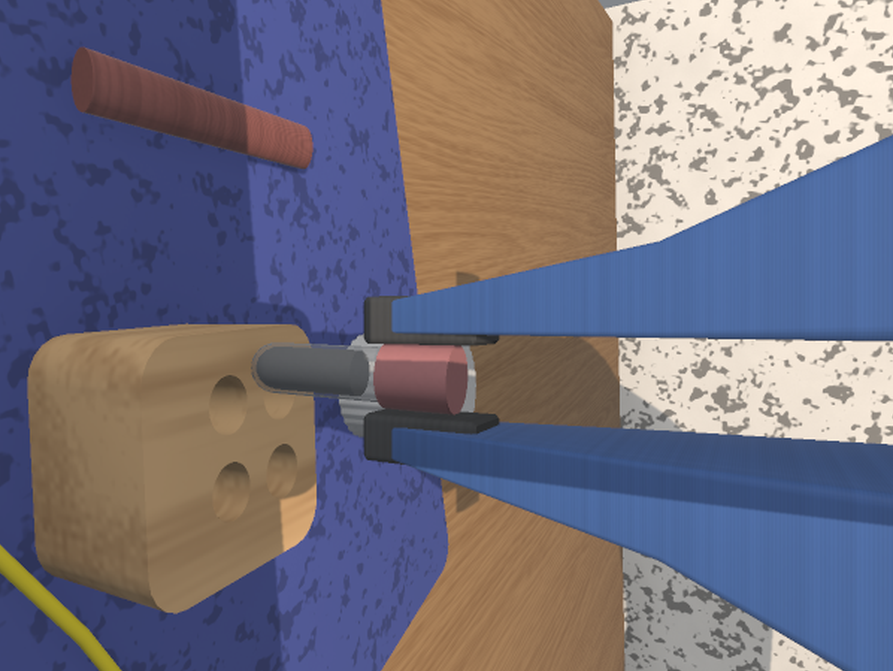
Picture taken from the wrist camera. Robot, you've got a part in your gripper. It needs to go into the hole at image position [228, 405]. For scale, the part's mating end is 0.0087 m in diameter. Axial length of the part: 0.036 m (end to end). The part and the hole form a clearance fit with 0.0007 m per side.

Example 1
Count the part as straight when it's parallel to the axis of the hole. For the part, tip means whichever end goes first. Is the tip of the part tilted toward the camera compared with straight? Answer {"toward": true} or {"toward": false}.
{"toward": true}
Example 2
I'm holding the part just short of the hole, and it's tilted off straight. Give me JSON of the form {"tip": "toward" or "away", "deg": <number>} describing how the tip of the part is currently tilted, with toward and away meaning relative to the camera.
{"tip": "toward", "deg": 3}
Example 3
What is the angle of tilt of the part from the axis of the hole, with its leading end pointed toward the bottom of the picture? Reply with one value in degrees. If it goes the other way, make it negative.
-1
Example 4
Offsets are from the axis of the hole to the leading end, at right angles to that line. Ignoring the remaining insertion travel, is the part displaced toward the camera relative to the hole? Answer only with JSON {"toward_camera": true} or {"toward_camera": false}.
{"toward_camera": false}
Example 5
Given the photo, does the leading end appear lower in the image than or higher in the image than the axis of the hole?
Higher
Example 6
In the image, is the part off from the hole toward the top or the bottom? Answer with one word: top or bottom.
top
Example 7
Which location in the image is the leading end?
(255, 366)
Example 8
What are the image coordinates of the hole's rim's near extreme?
(209, 404)
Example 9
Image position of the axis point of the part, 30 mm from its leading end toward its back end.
(417, 377)
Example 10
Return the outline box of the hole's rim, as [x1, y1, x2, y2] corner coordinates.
[209, 375, 247, 435]
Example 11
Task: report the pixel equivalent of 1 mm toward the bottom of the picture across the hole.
6.0
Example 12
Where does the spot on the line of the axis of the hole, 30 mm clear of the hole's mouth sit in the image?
(389, 419)
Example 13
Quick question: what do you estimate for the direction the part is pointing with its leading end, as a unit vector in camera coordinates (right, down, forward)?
[-0.86, -0.02, 0.51]
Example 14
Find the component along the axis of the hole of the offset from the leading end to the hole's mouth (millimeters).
1 mm
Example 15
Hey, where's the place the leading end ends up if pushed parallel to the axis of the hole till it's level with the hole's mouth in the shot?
(250, 366)
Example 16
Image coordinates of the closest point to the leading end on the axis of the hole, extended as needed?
(234, 405)
